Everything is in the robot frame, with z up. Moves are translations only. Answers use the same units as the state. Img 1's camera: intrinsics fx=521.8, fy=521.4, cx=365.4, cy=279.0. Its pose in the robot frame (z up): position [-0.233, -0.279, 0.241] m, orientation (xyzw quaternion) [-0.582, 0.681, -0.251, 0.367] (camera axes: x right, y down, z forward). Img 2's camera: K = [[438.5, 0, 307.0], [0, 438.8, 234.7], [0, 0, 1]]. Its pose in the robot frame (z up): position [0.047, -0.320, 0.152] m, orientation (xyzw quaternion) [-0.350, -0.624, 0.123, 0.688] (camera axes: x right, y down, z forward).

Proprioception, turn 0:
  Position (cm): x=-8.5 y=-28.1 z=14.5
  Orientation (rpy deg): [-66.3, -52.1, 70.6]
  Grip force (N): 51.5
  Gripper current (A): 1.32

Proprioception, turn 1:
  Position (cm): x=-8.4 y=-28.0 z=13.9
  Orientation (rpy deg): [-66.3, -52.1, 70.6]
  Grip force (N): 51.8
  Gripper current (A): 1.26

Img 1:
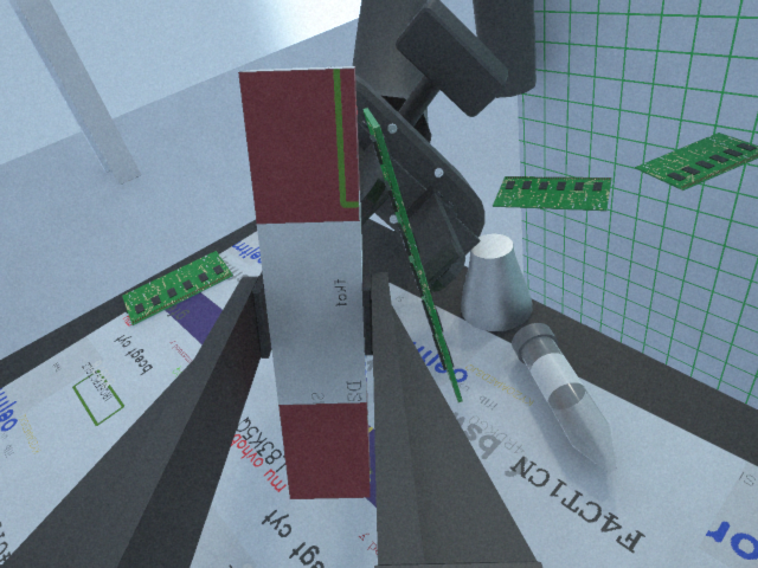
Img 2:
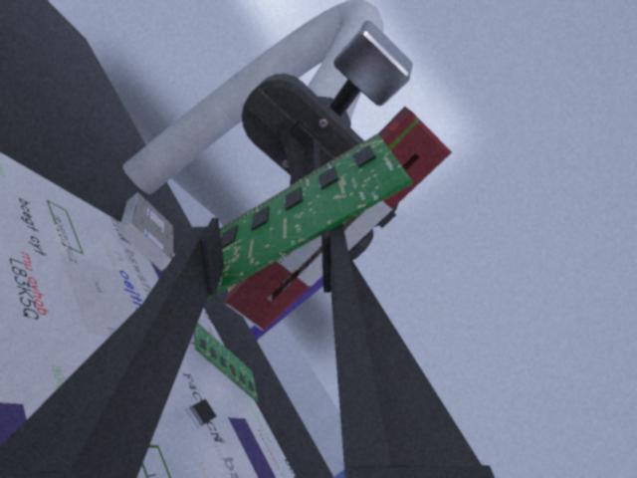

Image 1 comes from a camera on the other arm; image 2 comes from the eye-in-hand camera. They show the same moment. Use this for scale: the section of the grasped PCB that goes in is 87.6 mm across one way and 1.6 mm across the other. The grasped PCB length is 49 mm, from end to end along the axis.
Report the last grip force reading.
51.8 N

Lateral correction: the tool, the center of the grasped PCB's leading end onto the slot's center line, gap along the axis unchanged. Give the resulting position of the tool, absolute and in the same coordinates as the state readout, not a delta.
x=-8.2 y=-25.1 z=14.7
